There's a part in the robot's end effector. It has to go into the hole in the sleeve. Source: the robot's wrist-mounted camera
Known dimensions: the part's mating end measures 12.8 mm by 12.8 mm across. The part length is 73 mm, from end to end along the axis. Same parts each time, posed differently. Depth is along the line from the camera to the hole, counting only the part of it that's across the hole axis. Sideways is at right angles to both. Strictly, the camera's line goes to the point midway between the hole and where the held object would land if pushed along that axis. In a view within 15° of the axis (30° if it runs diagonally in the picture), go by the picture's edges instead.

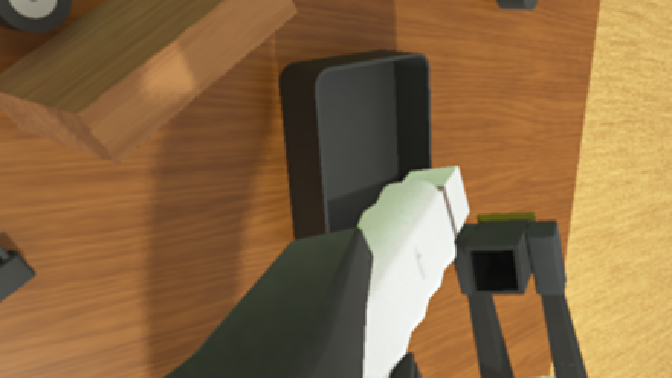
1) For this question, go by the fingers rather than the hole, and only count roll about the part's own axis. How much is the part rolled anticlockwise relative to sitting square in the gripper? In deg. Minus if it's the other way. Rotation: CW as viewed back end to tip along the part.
2
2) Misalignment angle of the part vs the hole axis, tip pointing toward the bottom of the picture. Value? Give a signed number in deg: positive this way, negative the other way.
-5
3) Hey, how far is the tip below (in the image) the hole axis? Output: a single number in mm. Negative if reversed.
-31
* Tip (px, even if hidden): (440, 190)
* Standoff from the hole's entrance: 19 mm

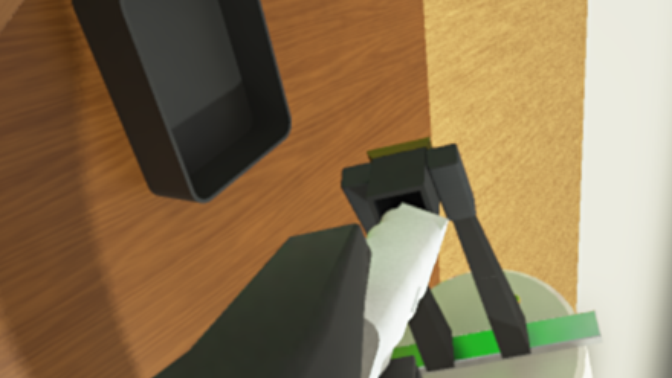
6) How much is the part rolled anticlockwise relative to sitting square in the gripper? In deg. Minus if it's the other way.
-29
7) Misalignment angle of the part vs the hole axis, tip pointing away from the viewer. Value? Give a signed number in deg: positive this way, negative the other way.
19
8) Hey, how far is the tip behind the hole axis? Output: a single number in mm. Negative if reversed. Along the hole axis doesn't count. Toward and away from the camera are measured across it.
2
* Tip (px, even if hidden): (419, 232)
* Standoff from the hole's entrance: 5 mm

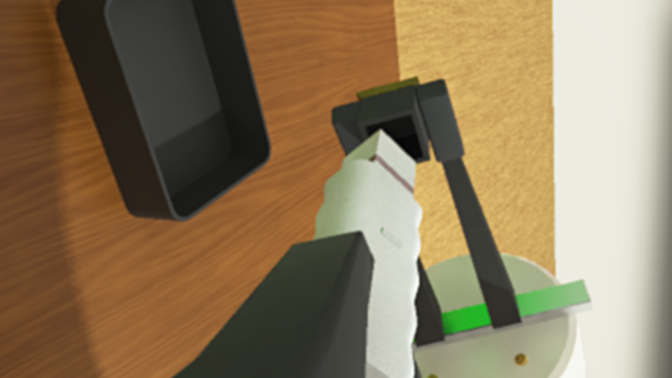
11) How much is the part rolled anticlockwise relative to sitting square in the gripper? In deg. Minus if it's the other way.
26
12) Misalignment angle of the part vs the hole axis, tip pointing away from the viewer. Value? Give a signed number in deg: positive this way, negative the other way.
-7
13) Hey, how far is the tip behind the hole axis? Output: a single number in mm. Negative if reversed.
-1
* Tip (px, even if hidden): (380, 159)
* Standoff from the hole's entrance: 14 mm

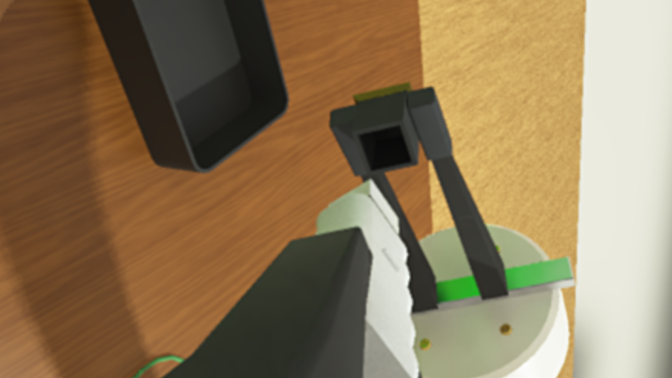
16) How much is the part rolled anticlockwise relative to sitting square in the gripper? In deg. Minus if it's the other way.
15
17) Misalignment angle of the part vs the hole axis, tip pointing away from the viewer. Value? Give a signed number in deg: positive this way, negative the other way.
14
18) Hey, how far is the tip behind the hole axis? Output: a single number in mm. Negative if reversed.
1
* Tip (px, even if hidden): (363, 210)
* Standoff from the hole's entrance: 31 mm

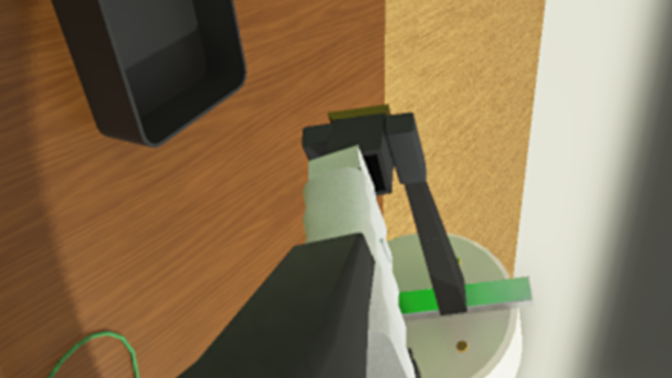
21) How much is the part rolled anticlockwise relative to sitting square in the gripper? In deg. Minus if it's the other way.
0
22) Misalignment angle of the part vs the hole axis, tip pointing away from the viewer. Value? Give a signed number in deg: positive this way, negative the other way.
8
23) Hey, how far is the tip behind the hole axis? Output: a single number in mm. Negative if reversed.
-13
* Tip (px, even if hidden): (341, 173)
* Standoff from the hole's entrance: 19 mm

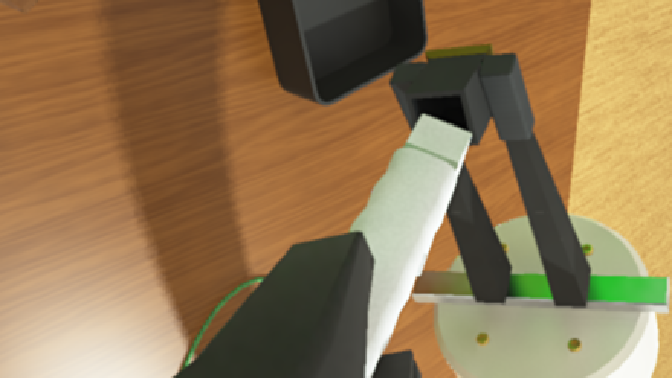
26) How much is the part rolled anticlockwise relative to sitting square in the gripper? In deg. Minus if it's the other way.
-30
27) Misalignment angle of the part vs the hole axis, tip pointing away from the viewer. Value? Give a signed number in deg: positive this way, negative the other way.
-2
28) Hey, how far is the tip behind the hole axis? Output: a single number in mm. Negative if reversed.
1
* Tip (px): (441, 142)
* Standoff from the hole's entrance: 7 mm

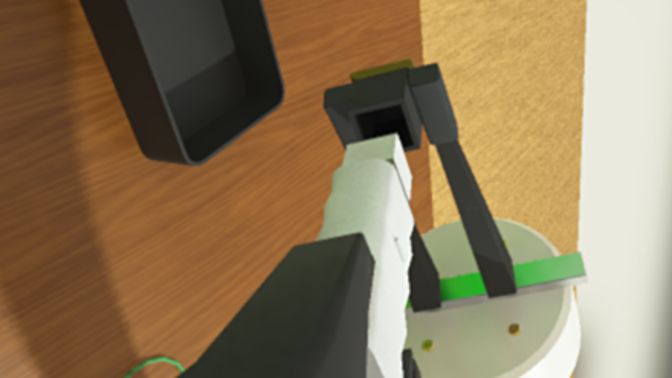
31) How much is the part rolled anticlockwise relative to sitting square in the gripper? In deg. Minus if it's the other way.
0
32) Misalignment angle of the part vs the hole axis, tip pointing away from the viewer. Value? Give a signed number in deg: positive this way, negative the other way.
0
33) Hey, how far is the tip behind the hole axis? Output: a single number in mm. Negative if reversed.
0
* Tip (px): (380, 159)
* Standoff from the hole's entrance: 15 mm
